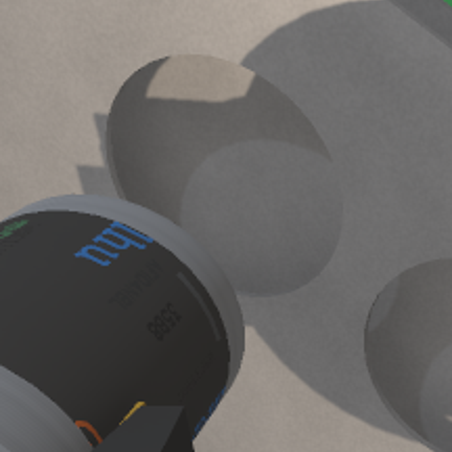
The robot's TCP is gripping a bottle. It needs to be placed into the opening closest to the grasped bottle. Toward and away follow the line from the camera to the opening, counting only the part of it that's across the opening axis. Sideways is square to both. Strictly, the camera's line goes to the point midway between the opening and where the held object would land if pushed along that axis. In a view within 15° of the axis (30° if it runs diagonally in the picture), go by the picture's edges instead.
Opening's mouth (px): (223,182)
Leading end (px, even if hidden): (117,312)
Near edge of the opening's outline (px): (310,121)
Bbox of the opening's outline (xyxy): [105, 54, 342, 296]
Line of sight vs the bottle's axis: 36.4°
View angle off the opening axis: 40.4°
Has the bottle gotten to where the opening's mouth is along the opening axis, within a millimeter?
No
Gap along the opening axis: 38.4 mm
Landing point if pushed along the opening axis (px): (254,214)
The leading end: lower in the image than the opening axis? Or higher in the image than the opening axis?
Lower
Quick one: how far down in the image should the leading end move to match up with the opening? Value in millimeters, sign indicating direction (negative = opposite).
-7.6
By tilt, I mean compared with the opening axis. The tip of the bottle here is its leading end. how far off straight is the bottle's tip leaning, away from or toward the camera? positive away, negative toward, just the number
+11.8°
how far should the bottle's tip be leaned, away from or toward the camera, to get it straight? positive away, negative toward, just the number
-11.8°
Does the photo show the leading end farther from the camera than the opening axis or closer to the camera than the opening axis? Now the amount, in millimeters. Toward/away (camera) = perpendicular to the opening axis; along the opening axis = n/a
Closer, 1.1 mm
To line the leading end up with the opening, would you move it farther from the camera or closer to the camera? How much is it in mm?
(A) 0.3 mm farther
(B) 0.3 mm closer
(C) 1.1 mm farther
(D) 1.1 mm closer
C
